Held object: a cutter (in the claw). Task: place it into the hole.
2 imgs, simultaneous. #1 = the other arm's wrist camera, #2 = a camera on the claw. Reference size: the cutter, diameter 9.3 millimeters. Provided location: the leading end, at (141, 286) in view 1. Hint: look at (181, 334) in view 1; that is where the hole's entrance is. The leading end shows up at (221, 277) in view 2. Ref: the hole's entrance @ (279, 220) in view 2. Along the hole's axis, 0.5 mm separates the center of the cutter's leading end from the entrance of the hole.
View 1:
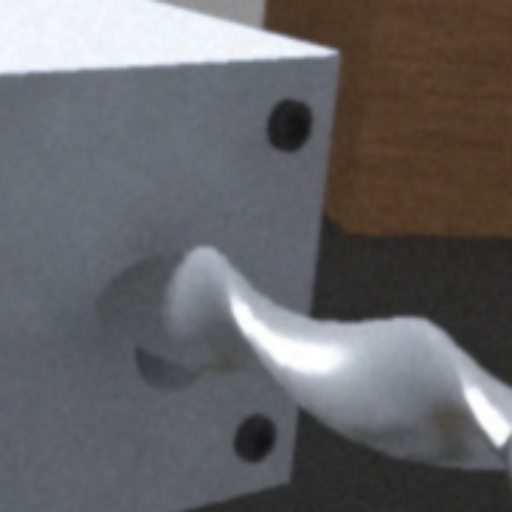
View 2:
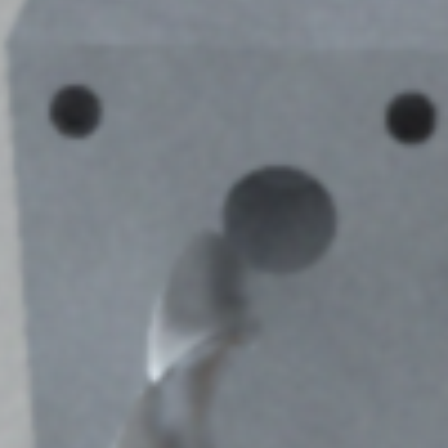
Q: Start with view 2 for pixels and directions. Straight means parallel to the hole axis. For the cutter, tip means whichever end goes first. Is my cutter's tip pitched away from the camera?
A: No.

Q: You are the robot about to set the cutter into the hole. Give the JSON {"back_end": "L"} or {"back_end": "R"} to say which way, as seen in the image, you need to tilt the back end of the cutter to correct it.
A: {"back_end": "R"}

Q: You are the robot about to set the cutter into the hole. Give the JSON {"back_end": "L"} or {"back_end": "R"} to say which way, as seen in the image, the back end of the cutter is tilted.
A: {"back_end": "L"}

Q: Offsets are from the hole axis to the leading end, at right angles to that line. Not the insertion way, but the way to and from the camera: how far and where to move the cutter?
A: 6 mm closer to the camera

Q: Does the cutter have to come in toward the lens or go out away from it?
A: in

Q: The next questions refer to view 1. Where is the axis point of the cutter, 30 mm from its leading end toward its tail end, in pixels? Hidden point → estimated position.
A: (399, 385)

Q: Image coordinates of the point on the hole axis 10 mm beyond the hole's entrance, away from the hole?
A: (263, 372)

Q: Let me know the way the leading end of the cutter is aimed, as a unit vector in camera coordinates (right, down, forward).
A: [-0.62, -0.31, 0.72]

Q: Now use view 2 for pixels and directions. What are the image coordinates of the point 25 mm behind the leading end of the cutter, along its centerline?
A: (179, 434)

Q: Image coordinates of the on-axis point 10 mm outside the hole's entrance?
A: (274, 269)

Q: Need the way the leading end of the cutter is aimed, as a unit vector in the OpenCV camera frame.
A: [0.09, -0.61, 0.78]

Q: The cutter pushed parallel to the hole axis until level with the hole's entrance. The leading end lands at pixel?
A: (221, 274)

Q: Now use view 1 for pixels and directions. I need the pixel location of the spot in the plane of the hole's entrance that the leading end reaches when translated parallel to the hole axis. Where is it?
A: (138, 284)

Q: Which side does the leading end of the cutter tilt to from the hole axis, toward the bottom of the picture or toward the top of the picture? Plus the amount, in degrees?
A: Down, 2°

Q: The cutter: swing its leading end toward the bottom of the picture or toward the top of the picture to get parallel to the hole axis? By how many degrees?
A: Up, 2°
